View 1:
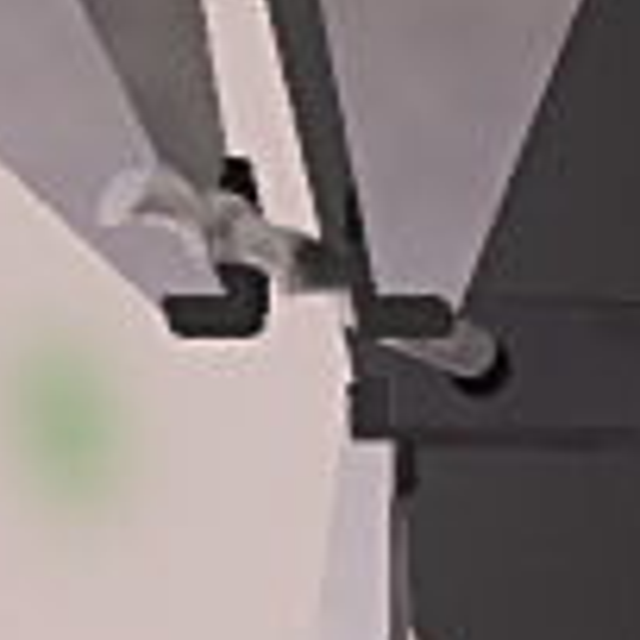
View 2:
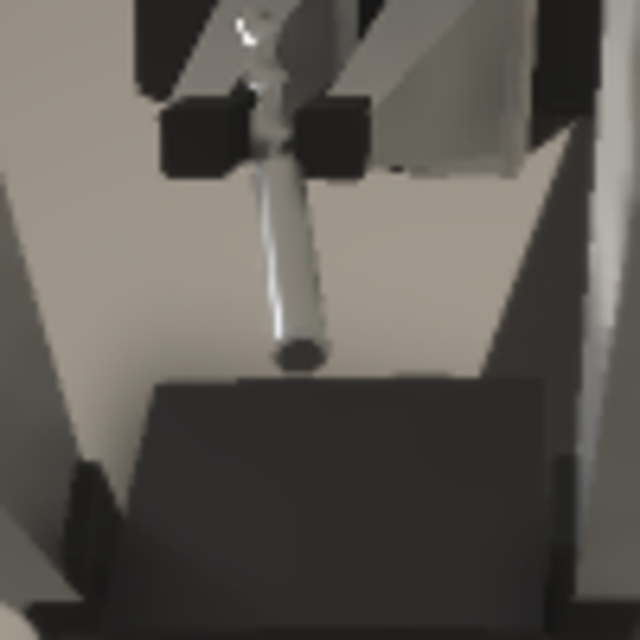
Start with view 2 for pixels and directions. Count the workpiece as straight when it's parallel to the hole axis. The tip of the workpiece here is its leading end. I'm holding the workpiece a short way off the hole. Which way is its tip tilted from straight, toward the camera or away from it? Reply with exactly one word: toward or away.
toward
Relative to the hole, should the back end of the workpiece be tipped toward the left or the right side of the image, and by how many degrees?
Toward the right side, 10 degrees
